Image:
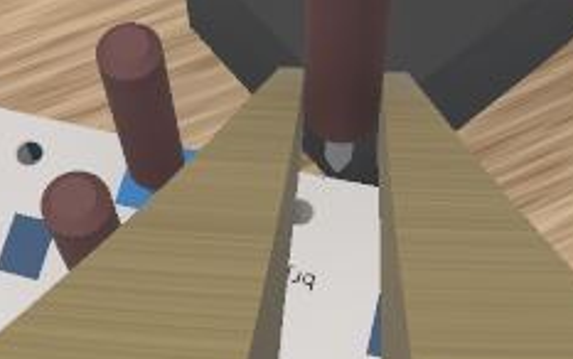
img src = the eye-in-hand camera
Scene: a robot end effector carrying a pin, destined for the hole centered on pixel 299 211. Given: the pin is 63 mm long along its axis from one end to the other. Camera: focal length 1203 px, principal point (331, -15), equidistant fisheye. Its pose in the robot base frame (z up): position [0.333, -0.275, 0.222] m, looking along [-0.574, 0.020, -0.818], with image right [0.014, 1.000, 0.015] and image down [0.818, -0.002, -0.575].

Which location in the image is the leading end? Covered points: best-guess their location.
(337, 170)
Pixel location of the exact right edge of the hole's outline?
(313, 211)
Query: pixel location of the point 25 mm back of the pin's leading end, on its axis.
(342, 97)
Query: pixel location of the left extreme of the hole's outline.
(285, 211)
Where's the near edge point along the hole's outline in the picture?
(299, 223)
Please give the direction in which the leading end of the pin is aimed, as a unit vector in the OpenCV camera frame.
[-0.02, 0.55, 0.84]
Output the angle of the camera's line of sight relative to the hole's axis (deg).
24°
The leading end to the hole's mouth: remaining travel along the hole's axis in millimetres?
37.3 mm
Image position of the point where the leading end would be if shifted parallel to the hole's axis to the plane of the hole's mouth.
(333, 258)
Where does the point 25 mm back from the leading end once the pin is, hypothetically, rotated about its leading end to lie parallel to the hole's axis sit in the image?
(340, 92)
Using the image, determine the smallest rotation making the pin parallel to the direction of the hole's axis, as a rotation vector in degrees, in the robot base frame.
[1, -2, 0]
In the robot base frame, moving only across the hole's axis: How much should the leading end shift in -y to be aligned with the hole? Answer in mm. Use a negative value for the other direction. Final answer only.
6.3
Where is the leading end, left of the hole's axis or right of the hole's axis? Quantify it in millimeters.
right, 6.5 mm
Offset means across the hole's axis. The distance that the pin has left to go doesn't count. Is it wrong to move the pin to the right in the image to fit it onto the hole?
Yes
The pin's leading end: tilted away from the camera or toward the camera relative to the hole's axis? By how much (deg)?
away, 2°
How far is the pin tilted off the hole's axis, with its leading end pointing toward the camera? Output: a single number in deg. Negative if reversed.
-2
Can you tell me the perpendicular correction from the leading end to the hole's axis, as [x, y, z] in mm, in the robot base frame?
[-9.9, -6.3, 0.0]
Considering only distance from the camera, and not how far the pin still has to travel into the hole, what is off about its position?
It is too close to the camera
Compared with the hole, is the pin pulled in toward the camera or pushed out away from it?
Pulled in
